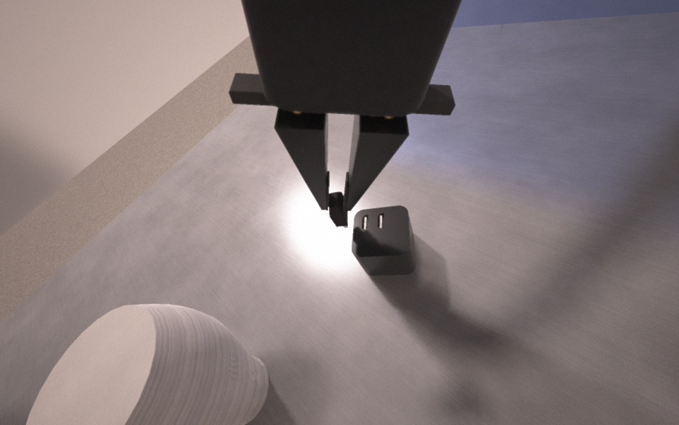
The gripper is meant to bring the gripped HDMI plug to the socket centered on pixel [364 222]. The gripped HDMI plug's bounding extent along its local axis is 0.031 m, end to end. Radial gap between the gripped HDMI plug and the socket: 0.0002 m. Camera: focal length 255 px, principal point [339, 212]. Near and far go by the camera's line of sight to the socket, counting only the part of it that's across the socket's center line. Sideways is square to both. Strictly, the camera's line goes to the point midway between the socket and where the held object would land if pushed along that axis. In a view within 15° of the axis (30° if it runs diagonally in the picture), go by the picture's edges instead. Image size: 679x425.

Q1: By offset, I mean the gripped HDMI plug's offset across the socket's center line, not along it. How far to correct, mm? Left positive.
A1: -12.8 mm

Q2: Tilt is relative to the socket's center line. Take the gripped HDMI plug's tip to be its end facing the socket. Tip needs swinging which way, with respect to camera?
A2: Toward the camera.

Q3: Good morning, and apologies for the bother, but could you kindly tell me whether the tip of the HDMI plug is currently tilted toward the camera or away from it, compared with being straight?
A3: Away

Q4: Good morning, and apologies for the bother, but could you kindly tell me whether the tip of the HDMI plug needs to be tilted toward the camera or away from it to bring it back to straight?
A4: Toward
